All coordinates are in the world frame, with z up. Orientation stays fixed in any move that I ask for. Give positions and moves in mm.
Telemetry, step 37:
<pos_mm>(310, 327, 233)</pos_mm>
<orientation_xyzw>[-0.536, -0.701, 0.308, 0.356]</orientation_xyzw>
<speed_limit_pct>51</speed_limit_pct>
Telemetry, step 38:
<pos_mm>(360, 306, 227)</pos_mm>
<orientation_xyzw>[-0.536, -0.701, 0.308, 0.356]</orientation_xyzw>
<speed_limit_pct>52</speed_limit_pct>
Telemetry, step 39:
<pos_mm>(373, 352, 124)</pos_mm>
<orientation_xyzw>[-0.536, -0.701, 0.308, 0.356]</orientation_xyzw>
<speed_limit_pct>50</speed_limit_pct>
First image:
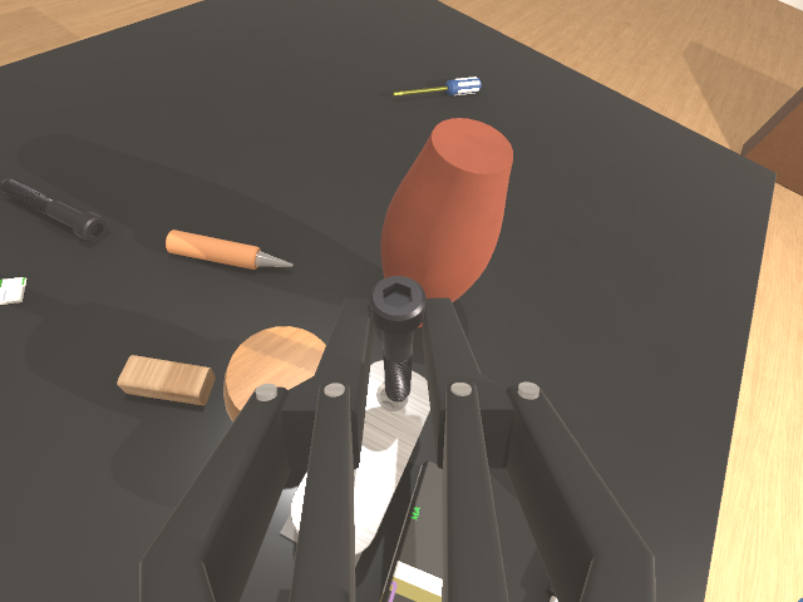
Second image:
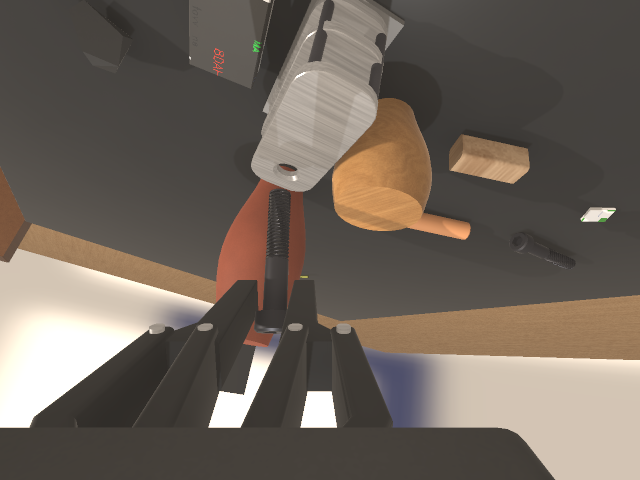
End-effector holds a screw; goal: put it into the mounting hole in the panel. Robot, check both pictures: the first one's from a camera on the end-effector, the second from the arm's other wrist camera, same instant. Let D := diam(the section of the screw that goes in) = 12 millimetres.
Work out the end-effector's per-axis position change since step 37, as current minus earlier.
(63, 25, -109)
